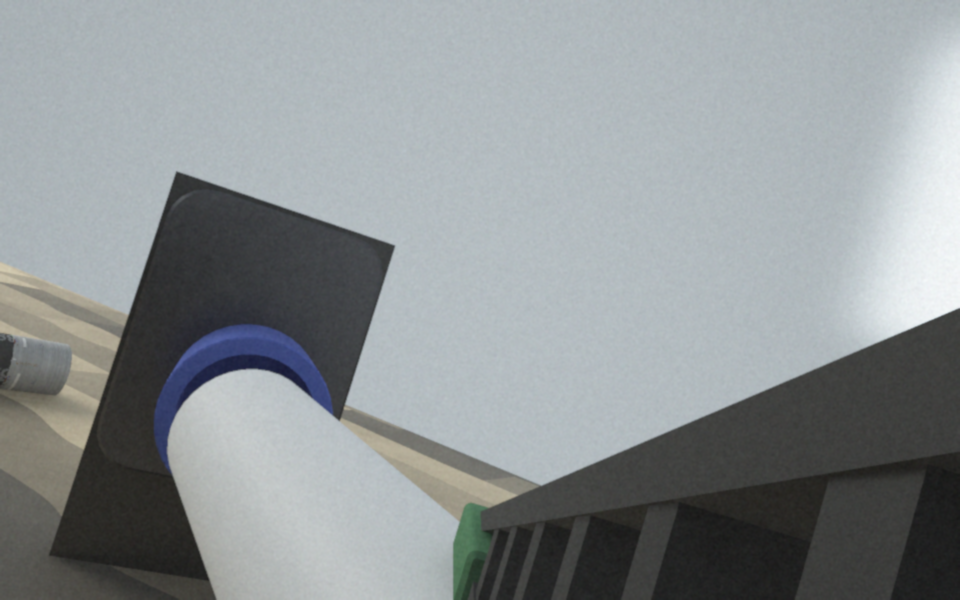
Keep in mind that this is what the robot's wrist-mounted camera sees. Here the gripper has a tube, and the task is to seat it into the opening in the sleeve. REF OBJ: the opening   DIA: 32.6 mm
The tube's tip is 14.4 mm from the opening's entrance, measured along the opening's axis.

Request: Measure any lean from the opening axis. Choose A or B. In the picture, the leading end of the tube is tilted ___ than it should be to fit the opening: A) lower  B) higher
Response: B
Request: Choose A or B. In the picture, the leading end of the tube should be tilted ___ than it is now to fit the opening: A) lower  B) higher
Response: A
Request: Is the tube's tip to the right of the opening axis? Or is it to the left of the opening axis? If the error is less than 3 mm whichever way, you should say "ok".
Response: ok
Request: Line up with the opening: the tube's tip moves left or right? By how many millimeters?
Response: 0 mm
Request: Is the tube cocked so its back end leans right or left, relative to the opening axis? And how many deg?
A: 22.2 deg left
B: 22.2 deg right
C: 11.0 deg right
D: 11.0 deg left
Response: C
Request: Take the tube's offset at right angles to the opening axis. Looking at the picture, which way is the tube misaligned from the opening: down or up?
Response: Down
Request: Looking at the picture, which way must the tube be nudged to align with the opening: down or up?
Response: Up
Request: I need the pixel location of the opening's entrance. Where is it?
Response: (246, 421)
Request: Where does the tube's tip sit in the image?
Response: (246, 440)
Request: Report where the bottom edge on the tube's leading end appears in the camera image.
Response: (246, 509)
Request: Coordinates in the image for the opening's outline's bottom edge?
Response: (248, 487)
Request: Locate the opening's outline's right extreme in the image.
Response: (315, 416)
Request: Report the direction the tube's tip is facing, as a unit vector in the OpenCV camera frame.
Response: [-0.50, -0.12, 0.86]
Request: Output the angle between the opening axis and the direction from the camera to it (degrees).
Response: 12.7 deg
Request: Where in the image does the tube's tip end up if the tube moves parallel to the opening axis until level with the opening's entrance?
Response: (245, 425)
